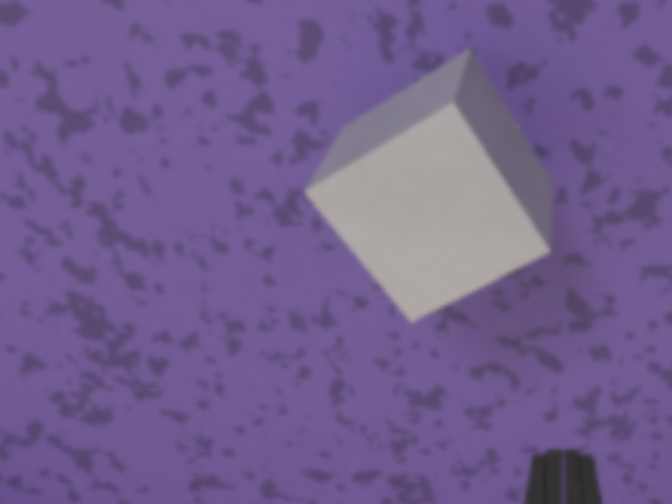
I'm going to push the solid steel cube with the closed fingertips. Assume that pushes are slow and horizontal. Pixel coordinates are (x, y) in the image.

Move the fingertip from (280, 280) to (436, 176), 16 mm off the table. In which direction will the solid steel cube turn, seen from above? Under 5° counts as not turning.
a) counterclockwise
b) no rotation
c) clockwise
b

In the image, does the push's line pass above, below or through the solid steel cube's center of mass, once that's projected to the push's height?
Through it

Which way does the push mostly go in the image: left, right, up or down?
right
